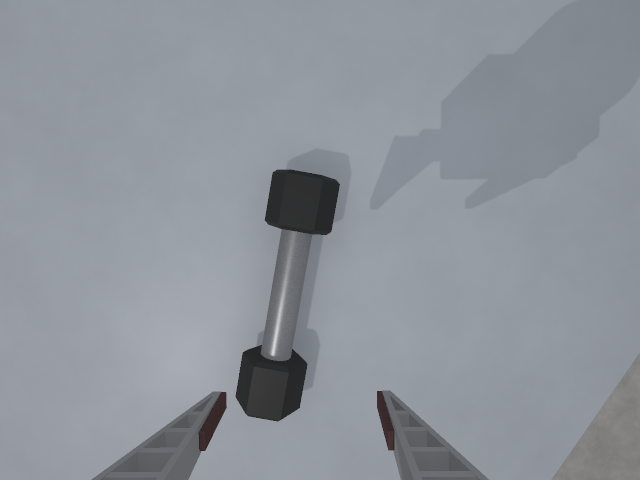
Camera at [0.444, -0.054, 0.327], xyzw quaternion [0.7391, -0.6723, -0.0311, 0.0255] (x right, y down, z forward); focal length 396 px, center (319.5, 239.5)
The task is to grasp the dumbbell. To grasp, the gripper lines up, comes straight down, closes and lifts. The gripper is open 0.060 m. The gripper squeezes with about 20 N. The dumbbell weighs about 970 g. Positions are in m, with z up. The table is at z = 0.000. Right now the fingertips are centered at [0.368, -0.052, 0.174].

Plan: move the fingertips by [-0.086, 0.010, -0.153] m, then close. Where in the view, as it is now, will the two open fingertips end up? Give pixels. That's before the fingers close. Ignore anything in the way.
[253, 410] and [328, 409]

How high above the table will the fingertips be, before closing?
0.021 m

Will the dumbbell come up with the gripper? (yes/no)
no

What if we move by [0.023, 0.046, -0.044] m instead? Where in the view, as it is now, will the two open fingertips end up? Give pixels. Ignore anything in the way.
[162, 305] and [279, 304]

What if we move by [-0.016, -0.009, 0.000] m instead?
[245, 439] and [394, 438]
